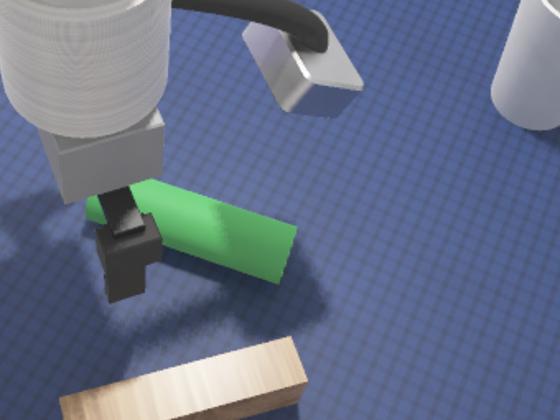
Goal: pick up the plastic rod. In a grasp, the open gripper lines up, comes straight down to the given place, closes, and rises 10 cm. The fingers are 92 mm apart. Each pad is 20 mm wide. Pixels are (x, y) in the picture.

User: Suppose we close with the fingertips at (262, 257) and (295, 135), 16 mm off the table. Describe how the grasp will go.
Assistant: A finger hits the plastic rod on the way in.
